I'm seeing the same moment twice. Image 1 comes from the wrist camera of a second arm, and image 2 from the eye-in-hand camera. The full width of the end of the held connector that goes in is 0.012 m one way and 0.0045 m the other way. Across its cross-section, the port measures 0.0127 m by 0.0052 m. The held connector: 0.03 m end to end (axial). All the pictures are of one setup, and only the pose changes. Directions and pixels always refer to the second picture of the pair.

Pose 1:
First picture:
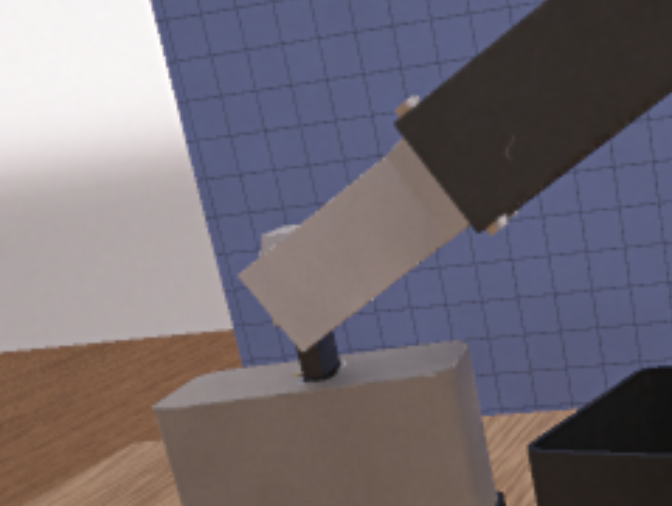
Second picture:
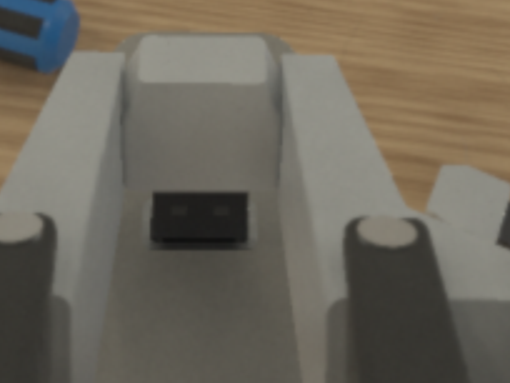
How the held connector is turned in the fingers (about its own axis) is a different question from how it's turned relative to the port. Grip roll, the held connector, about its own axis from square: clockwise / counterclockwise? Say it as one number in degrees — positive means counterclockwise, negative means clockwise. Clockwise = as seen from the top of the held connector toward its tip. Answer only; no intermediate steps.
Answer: +1

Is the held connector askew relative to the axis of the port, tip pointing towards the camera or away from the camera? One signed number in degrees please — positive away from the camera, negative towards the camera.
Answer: 0

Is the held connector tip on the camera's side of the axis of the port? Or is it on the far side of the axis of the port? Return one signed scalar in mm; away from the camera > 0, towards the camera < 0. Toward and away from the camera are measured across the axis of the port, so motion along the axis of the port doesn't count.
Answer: 0.0

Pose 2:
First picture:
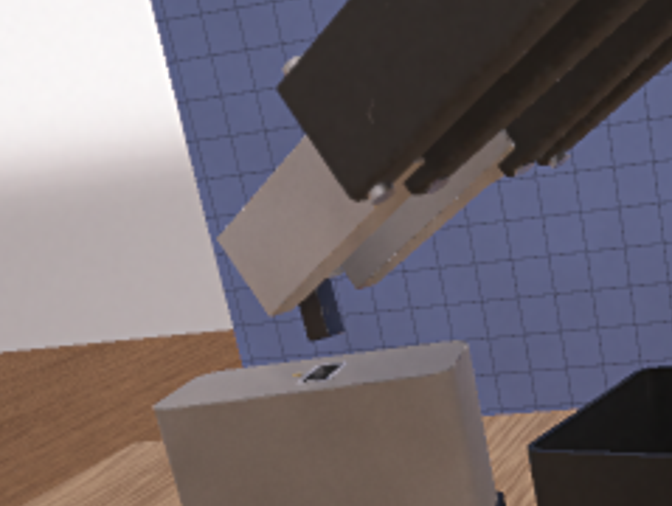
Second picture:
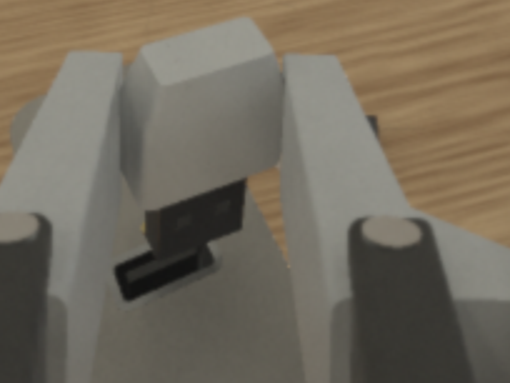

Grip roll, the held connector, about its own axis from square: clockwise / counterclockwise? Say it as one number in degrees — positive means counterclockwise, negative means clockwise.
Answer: +26

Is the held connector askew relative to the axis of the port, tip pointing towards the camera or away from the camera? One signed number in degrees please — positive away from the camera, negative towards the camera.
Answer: -7

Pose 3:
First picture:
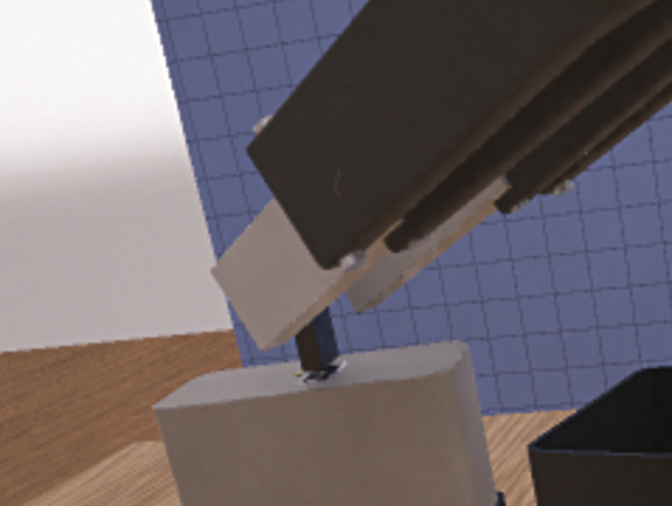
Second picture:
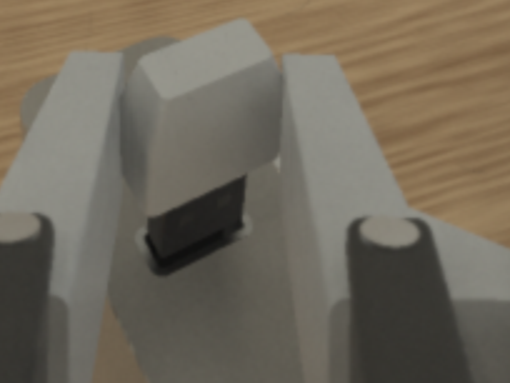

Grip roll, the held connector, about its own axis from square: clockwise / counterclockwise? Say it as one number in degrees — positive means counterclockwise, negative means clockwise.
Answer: +30

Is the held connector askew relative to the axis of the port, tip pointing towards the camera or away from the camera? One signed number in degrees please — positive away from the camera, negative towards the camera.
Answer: 0

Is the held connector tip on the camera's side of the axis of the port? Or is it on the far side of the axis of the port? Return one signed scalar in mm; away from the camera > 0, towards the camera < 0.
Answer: -0.3

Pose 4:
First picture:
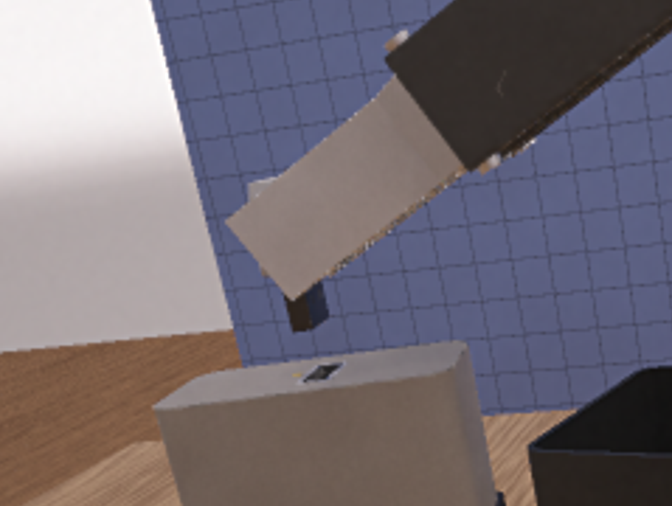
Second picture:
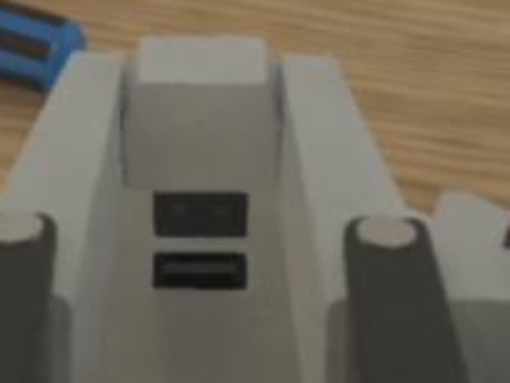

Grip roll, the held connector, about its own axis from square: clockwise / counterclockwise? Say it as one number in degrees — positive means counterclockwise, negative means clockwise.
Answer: 0

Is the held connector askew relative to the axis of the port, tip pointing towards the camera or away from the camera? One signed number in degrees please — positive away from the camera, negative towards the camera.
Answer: 0

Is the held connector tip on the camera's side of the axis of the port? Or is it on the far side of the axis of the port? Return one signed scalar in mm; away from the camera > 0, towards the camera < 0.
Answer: 0.0

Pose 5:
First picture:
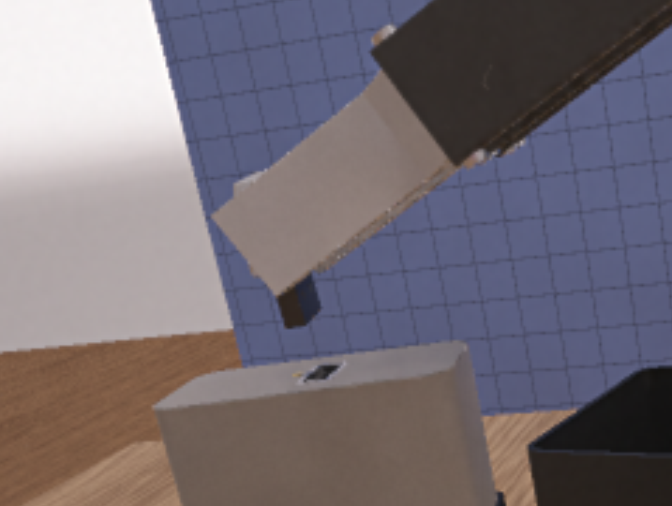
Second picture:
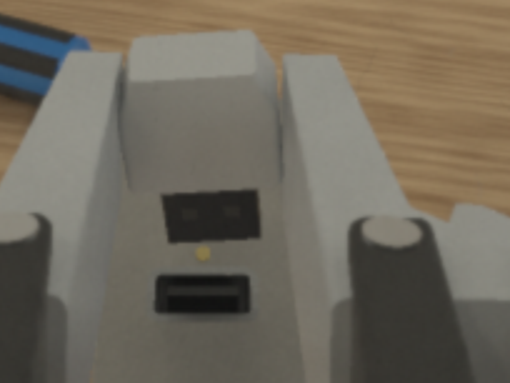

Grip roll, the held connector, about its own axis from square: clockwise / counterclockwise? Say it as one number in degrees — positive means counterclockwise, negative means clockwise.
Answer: 0

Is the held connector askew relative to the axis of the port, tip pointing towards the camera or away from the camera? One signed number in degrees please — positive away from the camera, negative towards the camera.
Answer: -2

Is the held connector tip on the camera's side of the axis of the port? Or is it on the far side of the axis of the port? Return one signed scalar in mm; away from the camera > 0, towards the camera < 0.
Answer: +1.8
